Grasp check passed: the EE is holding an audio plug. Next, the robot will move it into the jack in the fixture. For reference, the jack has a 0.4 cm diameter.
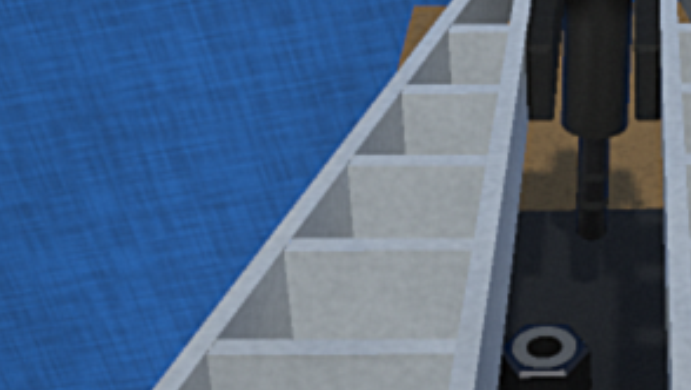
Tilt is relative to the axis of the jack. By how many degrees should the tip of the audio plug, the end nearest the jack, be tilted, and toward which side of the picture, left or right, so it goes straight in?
4° to the right
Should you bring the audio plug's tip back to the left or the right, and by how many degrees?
The right, 4°
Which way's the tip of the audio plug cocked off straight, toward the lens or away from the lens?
Toward
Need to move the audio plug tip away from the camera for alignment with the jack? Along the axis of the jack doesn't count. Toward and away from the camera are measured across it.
no
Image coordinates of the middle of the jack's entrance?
(544, 347)
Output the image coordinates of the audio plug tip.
(591, 234)
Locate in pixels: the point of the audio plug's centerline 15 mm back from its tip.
(594, 114)
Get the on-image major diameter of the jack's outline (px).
37
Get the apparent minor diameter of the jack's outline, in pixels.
23
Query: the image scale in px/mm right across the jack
9.2
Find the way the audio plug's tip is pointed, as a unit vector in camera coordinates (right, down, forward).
[-0.03, 0.92, 0.39]
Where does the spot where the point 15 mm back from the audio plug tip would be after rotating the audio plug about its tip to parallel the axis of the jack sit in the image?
(586, 118)
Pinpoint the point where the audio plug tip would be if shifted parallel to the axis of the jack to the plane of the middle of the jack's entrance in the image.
(593, 297)
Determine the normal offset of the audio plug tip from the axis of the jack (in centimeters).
1.00
